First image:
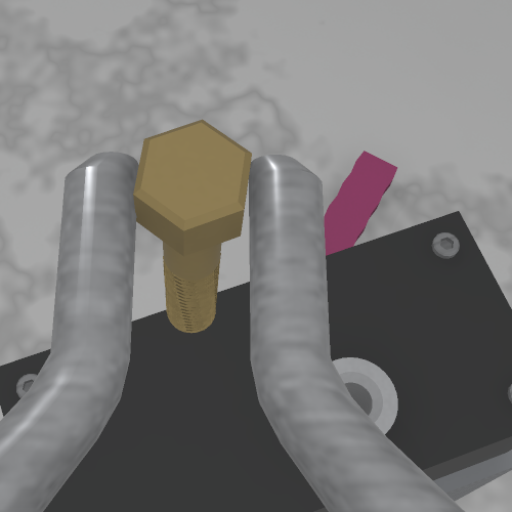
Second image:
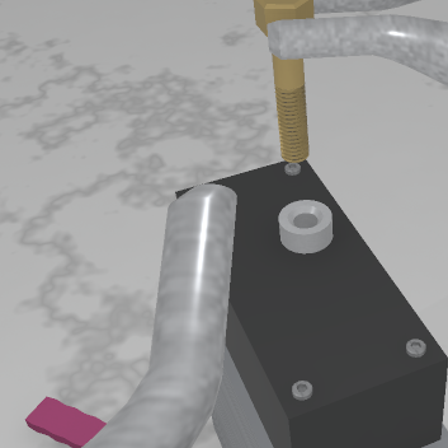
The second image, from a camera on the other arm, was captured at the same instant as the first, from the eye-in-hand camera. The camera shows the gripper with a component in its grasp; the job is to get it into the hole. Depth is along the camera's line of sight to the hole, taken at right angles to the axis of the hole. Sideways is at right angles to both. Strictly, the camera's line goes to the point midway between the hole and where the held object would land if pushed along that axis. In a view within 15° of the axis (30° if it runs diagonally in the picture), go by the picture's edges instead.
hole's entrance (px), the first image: (353, 400)
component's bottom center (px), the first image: (190, 310)
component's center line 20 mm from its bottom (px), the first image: (192, 242)
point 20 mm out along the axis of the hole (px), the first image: (378, 363)
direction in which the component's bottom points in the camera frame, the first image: [0.00, 0.41, 0.91]
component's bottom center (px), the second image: (295, 154)
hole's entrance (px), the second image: (305, 216)
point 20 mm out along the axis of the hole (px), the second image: (300, 153)
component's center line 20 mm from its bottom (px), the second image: (288, 68)
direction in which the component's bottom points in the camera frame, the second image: [0.02, 0.73, 0.68]
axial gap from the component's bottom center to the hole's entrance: 38.2 mm
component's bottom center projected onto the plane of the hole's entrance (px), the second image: (305, 286)
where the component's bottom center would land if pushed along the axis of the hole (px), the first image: (189, 392)
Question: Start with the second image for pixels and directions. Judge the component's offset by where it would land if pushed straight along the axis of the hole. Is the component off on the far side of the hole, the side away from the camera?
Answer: No
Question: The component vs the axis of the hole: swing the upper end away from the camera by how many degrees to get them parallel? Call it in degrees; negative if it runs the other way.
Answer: 0.0
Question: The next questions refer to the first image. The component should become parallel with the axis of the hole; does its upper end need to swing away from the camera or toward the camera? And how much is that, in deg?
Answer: 0.0°
